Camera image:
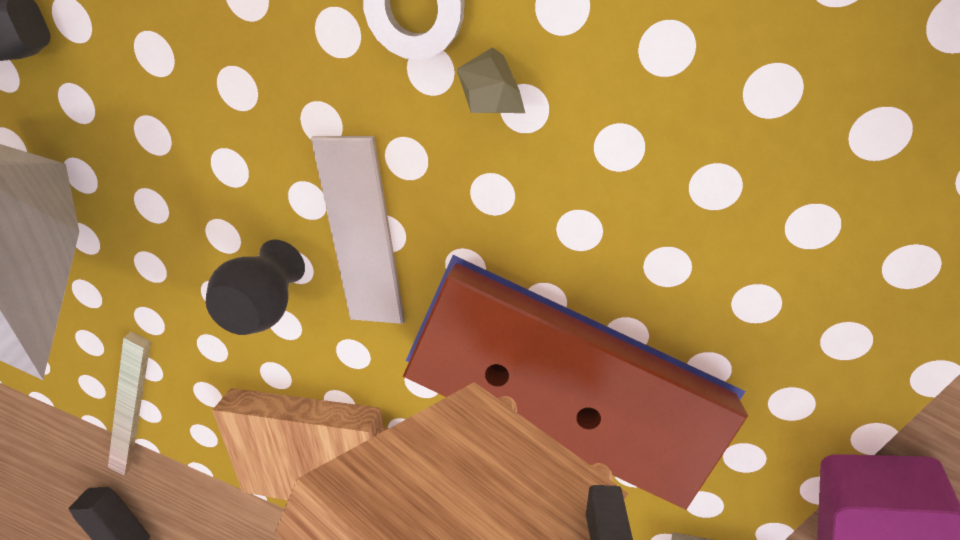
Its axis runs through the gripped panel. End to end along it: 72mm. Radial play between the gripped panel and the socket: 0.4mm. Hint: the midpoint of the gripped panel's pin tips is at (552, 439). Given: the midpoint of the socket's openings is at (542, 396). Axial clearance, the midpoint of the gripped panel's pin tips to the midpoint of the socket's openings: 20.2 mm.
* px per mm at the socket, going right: 3.6
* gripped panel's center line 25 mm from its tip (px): (510, 478)
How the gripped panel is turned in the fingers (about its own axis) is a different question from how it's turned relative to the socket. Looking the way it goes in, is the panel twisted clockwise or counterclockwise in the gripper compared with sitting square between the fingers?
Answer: It's twisted clockwise in the gripper.
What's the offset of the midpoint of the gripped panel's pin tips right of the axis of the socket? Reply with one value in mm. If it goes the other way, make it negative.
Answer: 3.5
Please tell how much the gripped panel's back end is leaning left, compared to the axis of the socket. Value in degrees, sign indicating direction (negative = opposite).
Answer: 20.6
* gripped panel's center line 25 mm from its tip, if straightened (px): (549, 499)
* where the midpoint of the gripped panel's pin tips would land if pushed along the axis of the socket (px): (554, 402)
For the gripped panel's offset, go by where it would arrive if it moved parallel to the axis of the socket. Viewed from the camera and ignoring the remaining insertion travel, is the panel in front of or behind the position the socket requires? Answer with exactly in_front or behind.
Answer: behind
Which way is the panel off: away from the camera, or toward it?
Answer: away
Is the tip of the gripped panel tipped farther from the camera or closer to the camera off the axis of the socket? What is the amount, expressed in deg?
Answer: 7.2° farther
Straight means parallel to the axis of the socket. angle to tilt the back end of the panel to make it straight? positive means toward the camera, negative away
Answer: -7.2°
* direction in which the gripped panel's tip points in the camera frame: [0.47, -0.11, 0.88]
